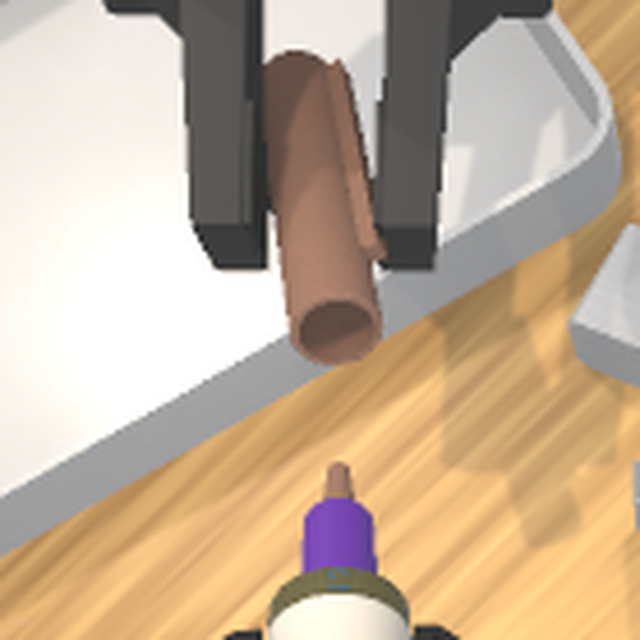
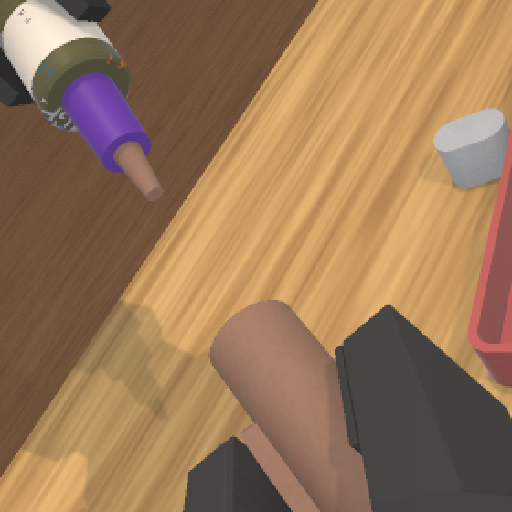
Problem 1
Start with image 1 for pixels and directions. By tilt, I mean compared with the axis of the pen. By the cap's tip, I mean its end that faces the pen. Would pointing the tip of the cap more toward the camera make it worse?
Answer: No
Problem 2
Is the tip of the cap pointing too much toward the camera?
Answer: No
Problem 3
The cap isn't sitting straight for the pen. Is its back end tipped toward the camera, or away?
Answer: Toward
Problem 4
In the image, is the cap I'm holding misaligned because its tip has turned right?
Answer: Yes
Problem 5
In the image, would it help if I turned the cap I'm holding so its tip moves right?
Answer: No
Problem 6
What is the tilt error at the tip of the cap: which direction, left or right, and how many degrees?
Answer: Right, 6.3°
